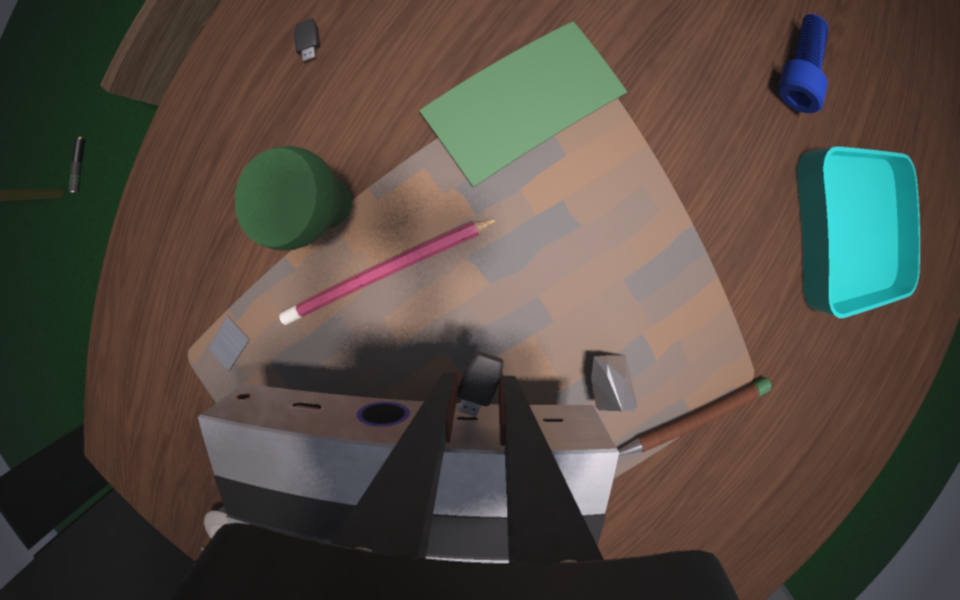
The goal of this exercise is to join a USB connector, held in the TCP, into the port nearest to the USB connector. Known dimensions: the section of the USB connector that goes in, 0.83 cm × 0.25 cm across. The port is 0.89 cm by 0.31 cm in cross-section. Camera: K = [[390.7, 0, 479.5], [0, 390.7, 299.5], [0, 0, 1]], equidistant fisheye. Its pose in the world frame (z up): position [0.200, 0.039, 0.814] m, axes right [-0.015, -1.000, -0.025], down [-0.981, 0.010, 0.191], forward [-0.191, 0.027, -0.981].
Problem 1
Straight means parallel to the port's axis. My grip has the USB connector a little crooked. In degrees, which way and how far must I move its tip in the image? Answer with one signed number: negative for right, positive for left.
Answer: -18°
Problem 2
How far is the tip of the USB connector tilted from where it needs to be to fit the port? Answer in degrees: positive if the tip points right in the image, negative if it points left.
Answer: -18°
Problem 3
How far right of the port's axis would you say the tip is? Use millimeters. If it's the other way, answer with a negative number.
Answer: -0.1
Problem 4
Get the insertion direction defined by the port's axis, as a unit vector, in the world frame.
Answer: [-1.00, 0.04, 0.00]
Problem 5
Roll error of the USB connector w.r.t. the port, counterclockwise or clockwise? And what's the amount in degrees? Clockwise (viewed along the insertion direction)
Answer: 0°
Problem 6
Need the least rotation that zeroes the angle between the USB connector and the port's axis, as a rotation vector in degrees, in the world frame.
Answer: [0, 4, 18]
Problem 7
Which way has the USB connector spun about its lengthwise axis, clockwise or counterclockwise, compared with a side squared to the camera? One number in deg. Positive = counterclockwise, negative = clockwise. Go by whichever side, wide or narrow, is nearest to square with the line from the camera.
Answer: 8
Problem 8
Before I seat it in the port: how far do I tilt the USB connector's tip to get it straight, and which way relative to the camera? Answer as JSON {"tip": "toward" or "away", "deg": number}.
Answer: {"tip": "toward", "deg": 5}
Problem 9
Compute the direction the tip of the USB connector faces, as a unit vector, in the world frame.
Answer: [-0.93, 0.35, -0.07]
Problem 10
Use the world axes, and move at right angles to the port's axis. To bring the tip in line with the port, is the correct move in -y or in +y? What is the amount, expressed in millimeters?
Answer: 0.0 mm
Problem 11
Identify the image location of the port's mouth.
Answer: [467, 418]
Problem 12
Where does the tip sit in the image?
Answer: [467, 413]
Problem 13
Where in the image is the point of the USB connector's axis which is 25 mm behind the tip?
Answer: [488, 360]
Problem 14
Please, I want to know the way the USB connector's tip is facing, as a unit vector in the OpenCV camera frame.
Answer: [-0.33, 0.91, 0.25]
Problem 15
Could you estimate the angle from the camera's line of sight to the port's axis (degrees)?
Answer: 62°
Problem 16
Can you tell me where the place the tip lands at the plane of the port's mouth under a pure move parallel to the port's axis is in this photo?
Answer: [467, 418]
